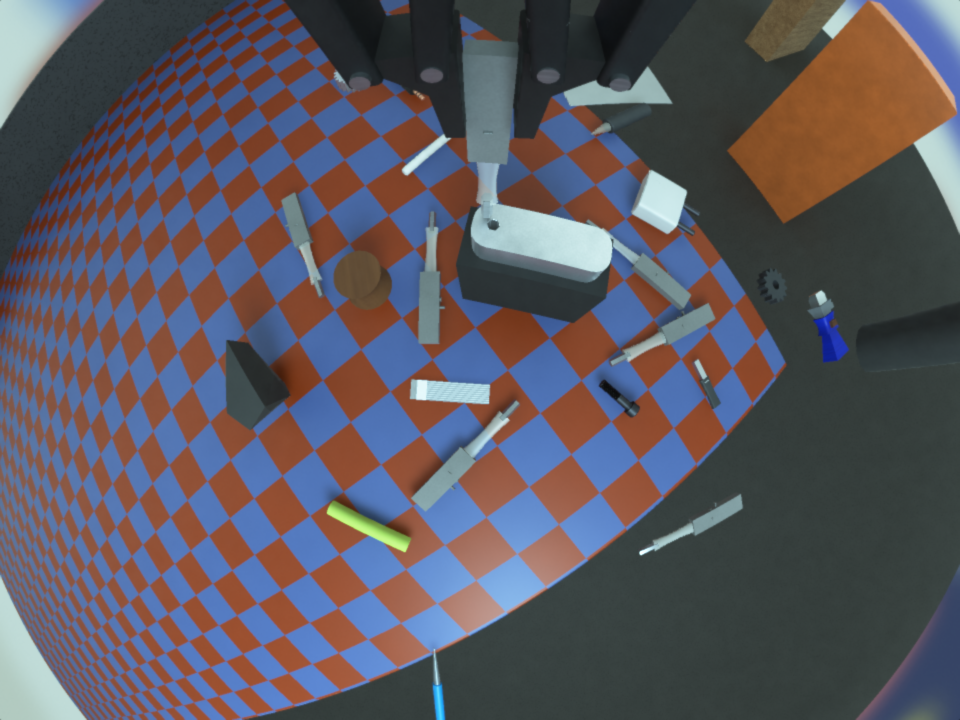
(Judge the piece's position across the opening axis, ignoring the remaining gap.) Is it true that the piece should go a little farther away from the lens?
No
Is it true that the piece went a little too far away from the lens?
Yes
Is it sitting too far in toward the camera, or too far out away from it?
Too far out away from it
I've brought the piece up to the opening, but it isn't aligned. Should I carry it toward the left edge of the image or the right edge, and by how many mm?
The right edge, 3.2 mm
